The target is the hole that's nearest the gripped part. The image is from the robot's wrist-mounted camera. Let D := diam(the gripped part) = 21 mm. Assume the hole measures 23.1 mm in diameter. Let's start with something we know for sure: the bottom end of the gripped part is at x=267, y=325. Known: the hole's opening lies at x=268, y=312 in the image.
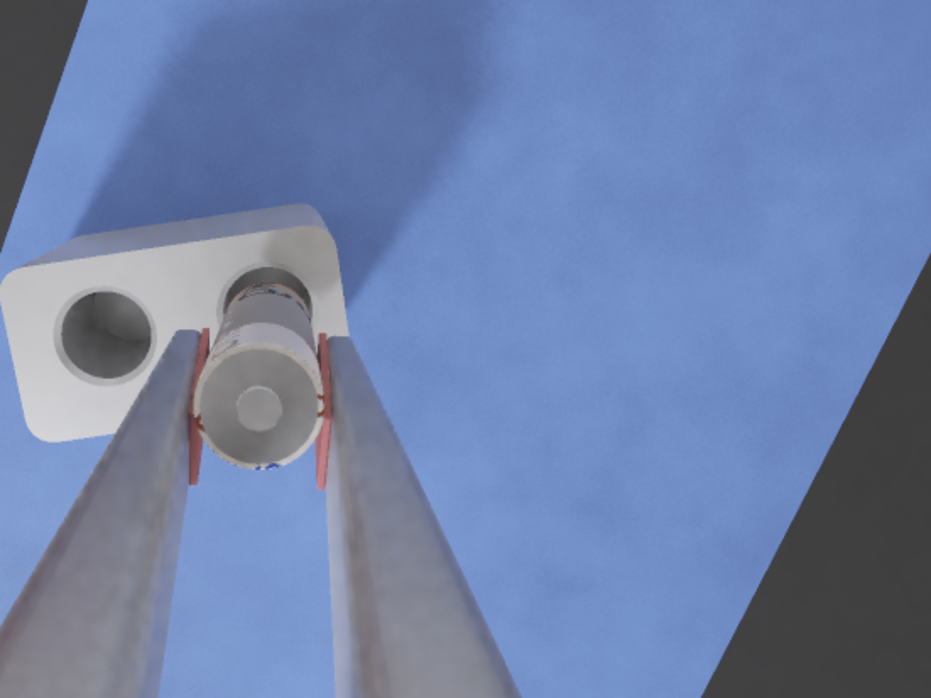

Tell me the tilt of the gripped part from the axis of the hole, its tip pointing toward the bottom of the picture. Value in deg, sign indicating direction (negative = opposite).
2
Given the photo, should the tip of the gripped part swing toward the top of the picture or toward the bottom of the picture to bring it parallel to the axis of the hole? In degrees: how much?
Up, 2°
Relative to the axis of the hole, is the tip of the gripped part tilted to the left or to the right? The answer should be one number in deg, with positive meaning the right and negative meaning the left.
1
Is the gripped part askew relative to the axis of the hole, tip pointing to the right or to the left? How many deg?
Right, 1°
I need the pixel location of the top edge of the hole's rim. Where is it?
x=267, y=268
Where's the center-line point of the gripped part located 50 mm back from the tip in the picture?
x=262, y=376
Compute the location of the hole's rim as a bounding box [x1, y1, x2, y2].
[222, 268, 313, 356]
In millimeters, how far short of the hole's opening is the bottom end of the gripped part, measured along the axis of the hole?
Can't tell exactly from nearly end-on: roughly 0 to 22 mm. A look from the side would help.
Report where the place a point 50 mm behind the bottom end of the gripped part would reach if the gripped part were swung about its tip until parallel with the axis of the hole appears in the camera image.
x=265, y=387
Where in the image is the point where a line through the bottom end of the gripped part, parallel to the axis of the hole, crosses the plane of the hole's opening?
x=268, y=314
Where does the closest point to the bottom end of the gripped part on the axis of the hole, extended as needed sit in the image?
x=267, y=323
